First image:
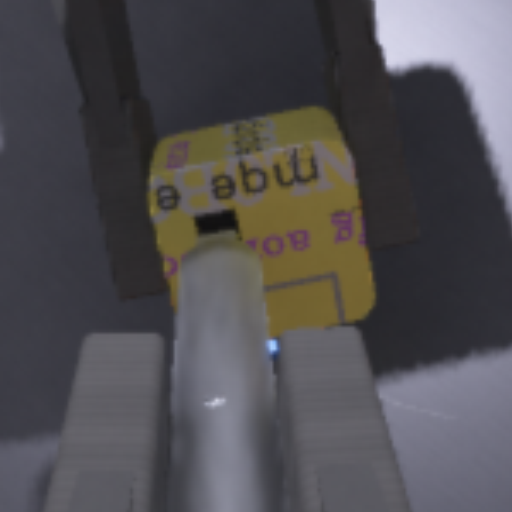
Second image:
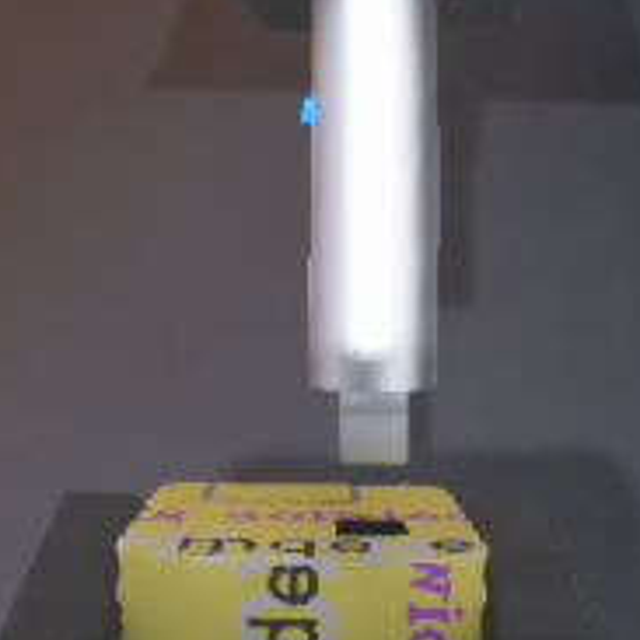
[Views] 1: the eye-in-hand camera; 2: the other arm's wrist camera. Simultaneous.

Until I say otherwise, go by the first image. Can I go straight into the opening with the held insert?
Yes. It's lined up and straight, so push it straight in.
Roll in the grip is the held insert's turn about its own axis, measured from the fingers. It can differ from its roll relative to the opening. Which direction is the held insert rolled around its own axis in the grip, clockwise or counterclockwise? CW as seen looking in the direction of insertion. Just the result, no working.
counterclockwise
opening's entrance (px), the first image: (218,231)
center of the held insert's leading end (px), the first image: (219,250)
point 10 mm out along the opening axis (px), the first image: (219,262)
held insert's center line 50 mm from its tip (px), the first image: (225,488)
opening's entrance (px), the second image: (371,527)
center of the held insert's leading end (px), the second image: (371,458)
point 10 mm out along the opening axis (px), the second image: (373,405)
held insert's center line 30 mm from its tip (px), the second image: (375,87)
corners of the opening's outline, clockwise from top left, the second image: (334,519), (403,519), (410,535), (336,536)
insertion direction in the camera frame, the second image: [-0.01, 1.00, -0.06]
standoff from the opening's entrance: 5.6 mm
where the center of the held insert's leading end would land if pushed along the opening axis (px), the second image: (370,526)
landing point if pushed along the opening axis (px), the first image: (219,233)
